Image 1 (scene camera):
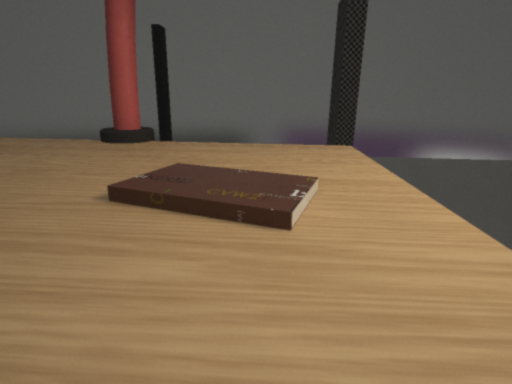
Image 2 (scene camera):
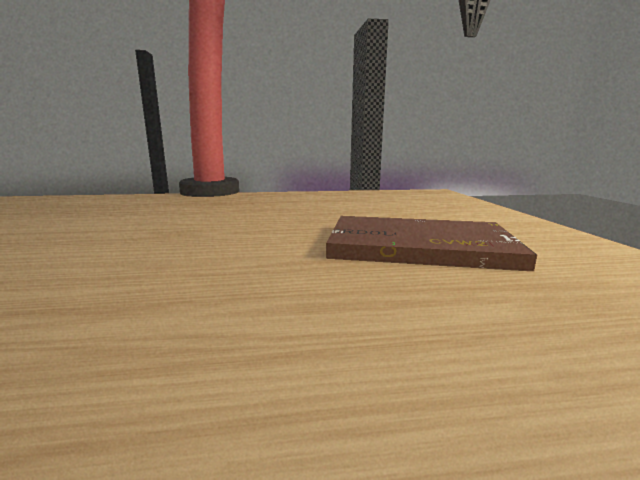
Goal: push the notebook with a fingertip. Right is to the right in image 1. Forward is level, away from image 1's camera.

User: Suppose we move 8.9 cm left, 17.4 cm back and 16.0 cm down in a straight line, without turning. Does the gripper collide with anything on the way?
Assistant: No
